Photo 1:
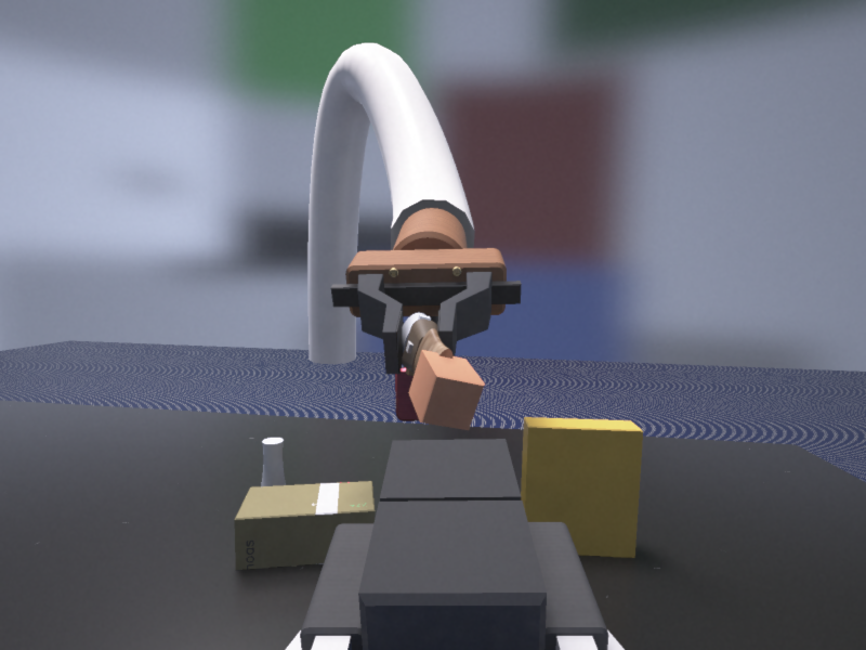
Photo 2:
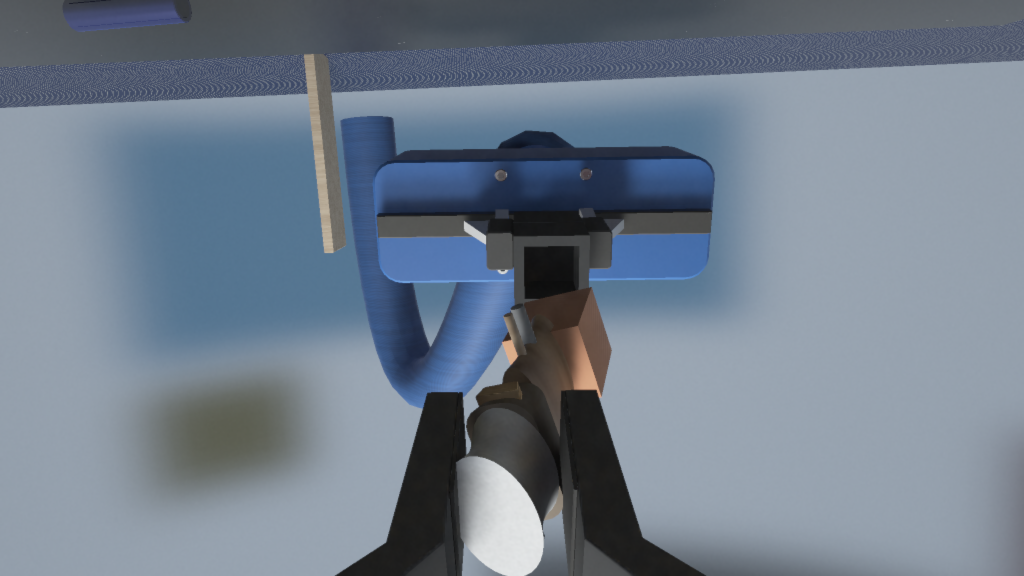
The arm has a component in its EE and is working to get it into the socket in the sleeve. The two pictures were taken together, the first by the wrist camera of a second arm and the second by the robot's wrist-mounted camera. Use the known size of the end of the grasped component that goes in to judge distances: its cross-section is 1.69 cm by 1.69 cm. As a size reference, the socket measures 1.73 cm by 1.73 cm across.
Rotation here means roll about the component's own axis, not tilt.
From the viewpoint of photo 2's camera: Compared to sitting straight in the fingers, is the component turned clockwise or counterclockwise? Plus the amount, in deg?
19° counterclockwise
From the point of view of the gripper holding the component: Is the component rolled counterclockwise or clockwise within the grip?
Counterclockwise
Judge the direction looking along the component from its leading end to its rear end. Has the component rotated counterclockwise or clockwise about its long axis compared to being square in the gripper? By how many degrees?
19° clockwise
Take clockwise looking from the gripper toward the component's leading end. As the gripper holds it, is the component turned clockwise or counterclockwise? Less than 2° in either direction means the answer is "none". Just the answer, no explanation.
Counterclockwise
